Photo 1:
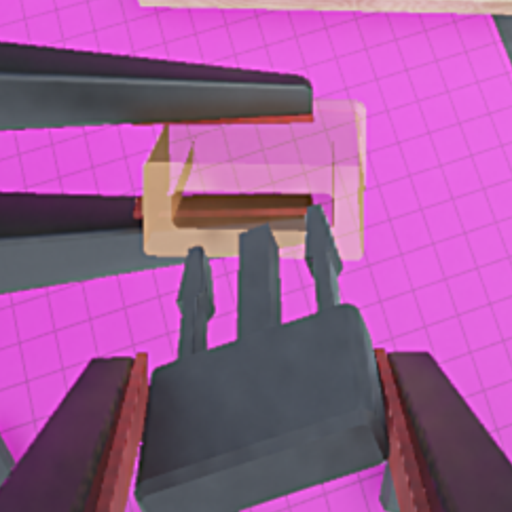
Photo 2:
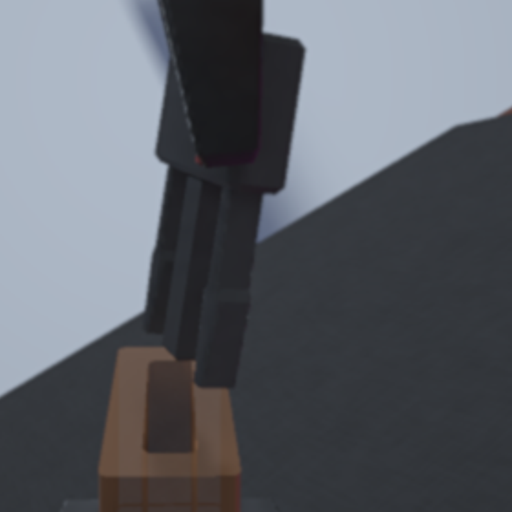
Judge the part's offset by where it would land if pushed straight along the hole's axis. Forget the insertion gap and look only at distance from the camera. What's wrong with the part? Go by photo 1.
Too far from the camera.

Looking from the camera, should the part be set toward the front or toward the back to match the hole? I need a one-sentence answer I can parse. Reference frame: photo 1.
It should be set toward the front.

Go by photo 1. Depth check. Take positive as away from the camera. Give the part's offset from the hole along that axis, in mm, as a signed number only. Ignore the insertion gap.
+1.6

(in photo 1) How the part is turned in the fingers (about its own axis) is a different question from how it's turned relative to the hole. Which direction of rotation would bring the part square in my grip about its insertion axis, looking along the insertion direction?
Clockwise

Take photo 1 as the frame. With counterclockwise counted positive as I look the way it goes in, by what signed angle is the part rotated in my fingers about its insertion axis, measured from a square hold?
21°

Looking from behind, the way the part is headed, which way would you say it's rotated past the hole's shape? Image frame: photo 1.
Counterclockwise.

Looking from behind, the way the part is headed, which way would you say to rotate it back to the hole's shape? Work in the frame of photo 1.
Clockwise.

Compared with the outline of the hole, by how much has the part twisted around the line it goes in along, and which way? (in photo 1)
Anticlockwise, 20°.

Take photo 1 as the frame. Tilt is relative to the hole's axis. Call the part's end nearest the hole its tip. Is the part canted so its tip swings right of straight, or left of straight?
Left

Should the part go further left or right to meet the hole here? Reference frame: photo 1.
left

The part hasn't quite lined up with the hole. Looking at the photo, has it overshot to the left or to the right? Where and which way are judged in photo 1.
It has overshot to the right.

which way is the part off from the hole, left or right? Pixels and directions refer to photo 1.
right

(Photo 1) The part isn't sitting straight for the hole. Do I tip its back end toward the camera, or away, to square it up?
Toward

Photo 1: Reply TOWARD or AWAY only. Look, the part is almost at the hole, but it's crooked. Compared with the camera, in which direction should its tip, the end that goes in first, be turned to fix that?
AWAY

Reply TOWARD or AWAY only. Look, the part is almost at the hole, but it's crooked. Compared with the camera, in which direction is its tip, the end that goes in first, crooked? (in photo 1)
TOWARD
